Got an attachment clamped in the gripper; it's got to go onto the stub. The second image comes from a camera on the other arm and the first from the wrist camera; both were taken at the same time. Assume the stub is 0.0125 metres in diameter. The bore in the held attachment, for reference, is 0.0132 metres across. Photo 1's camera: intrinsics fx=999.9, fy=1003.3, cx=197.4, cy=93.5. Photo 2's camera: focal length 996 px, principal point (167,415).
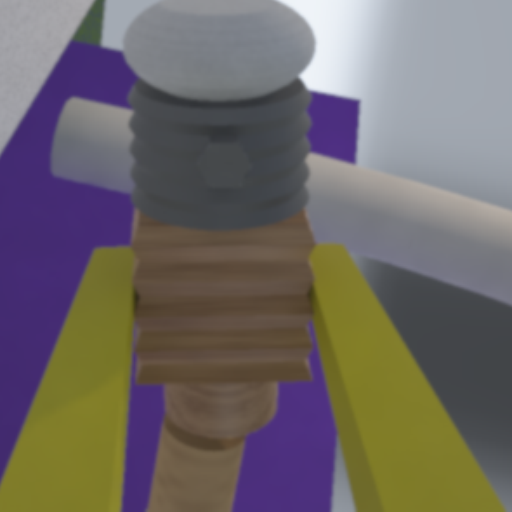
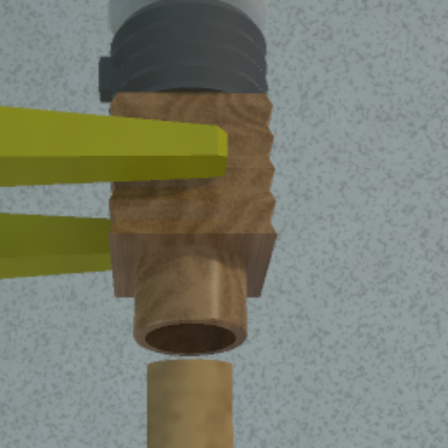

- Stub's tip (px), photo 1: (205,424)
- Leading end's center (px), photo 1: (220,404)
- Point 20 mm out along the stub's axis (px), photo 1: (227,303)
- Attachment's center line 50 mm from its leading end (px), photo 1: (219,75)
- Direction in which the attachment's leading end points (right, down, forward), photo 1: [0.01, 0.96, 0.29]
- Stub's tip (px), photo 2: (190,365)
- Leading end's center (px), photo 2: (190,339)
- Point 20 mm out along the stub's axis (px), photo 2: (189,231)
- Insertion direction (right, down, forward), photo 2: [0.00, 1.00, -0.09]
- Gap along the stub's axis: 3.6 mm
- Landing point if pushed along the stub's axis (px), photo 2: (190,363)
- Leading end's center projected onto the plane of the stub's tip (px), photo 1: (216,425)

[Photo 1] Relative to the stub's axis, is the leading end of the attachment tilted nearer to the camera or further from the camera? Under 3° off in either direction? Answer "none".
none

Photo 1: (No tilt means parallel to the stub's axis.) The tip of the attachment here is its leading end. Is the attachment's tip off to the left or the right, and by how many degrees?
The right, 10°

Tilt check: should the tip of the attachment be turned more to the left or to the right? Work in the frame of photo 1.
left

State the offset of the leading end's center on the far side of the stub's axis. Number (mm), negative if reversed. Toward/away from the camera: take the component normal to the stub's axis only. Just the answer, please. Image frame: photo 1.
0.3
